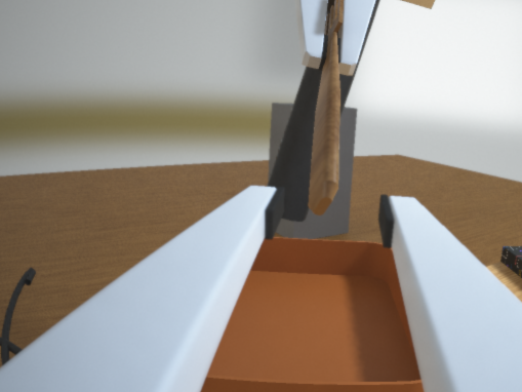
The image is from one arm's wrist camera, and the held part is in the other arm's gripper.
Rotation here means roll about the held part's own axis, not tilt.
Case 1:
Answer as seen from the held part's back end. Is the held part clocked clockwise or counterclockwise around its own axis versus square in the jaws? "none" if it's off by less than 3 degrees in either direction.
counterclockwise

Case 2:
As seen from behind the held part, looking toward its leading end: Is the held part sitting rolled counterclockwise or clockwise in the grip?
counterclockwise

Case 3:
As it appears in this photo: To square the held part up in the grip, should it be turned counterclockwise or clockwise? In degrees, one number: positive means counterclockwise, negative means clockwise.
10

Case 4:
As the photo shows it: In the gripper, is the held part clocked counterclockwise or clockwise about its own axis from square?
clockwise
